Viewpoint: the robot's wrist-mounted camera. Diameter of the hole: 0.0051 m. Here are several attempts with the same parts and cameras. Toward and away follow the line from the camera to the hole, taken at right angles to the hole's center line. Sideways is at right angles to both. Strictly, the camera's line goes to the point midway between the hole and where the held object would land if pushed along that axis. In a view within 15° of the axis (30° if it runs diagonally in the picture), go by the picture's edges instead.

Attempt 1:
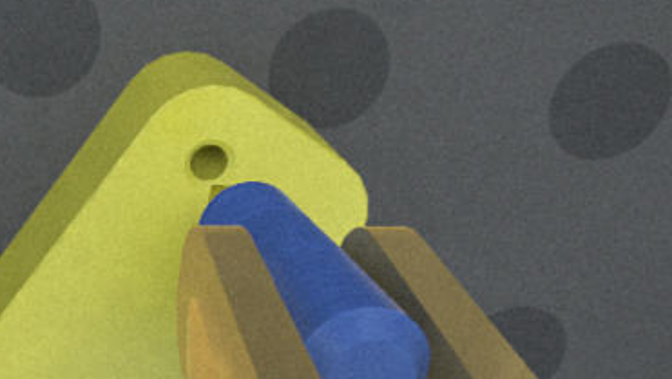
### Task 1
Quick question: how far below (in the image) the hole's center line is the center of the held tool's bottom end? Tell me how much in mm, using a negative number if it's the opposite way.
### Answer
0

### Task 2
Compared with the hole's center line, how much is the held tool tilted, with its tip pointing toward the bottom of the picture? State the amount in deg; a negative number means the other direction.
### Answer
3

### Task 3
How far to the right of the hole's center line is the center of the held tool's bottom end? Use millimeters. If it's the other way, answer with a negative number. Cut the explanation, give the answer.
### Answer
-1
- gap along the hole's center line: 9 mm

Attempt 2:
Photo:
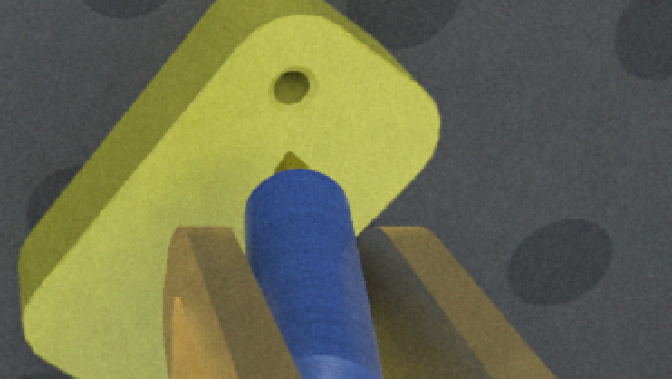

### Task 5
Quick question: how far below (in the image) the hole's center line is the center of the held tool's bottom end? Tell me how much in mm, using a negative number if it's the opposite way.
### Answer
0

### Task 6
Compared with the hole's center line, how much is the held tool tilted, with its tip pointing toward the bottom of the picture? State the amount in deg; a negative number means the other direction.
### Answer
0

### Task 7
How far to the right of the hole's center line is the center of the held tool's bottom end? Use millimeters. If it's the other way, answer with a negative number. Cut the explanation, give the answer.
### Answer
-6
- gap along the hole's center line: 22 mm

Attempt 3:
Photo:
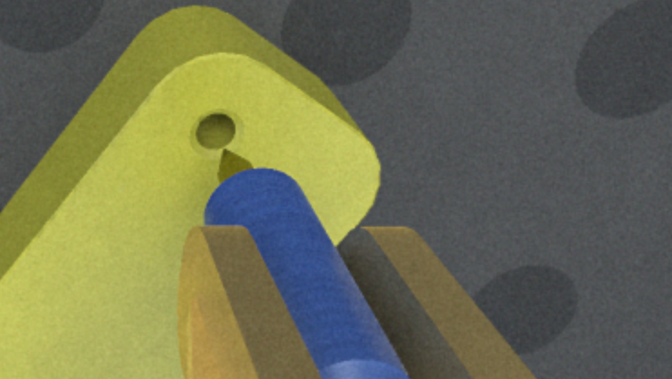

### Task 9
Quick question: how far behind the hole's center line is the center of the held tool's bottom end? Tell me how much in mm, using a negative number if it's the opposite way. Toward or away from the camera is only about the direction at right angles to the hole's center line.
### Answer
0

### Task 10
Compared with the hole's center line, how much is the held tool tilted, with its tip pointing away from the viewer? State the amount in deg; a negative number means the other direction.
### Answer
0

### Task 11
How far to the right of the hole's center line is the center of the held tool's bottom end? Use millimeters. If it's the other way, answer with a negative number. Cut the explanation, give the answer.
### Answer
0
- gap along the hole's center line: 5 mm

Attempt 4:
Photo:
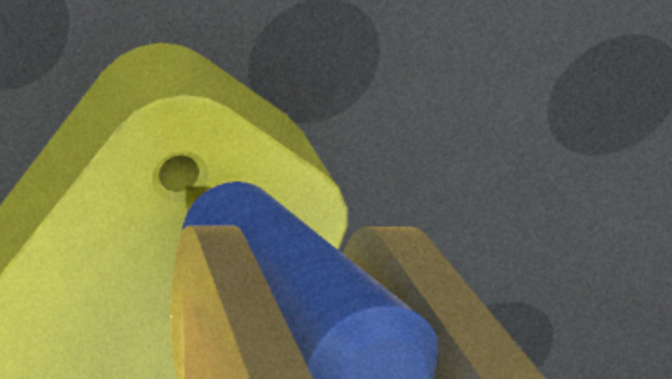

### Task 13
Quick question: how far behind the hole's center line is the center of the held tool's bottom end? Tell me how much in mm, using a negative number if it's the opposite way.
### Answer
2

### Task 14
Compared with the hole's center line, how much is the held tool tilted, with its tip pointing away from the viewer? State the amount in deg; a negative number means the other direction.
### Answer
7

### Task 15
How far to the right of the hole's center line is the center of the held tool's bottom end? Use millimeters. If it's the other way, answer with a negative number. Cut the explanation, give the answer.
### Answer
0
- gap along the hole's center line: 0 mm

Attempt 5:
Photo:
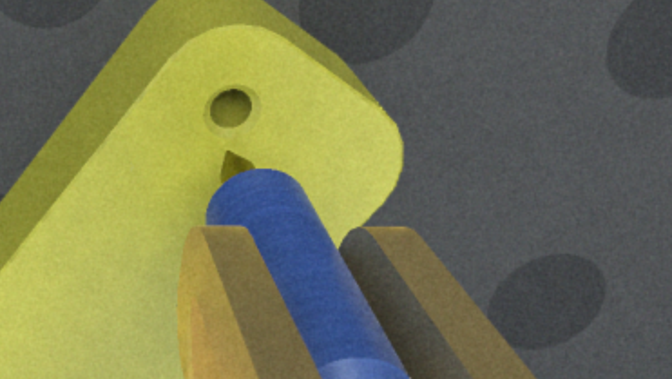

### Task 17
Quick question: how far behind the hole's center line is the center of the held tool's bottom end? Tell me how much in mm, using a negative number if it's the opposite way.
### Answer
5

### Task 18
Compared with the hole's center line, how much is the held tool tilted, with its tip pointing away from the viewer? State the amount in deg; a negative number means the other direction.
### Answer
0

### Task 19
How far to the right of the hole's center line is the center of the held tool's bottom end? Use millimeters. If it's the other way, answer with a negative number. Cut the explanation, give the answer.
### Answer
-3
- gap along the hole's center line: 0 mm

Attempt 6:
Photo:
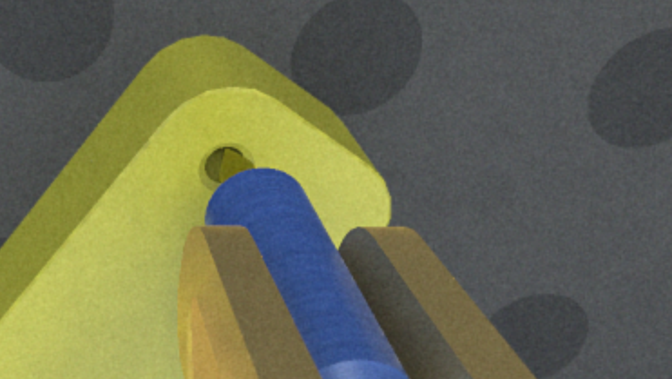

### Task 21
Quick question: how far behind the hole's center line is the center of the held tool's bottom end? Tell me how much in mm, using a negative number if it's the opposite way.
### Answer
-3

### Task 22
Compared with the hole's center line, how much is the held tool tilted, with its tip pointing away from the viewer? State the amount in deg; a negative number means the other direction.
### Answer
0
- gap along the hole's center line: 1 mm

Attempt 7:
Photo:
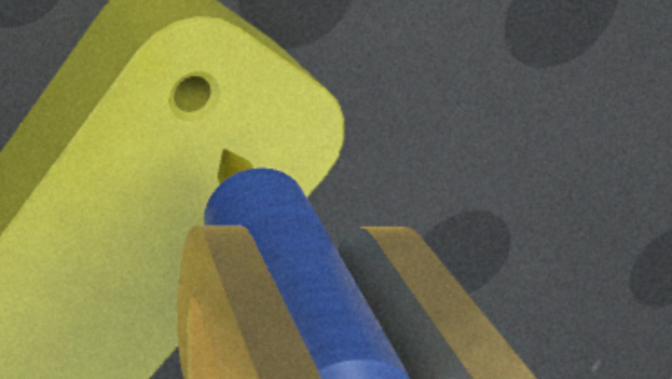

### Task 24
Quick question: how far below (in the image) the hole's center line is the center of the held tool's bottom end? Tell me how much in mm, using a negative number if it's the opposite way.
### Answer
2

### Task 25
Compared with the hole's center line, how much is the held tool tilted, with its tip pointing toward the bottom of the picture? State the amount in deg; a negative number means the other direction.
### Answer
0
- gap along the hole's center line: 13 mm

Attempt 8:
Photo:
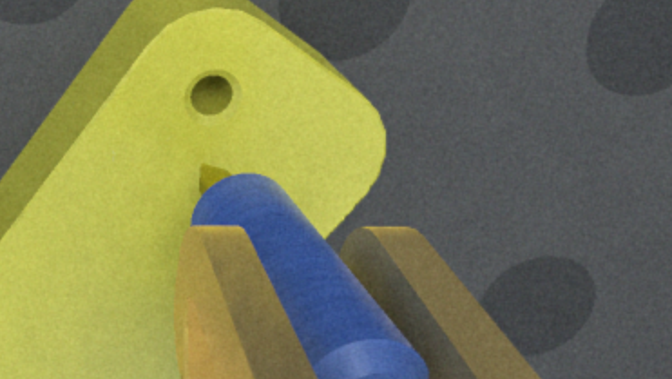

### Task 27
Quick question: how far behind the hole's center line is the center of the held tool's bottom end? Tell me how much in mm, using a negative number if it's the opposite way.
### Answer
7

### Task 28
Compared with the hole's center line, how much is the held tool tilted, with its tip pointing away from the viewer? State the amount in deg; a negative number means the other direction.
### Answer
-2

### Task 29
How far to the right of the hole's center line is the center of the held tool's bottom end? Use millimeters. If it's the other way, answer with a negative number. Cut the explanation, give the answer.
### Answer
-5
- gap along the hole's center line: 0 mm
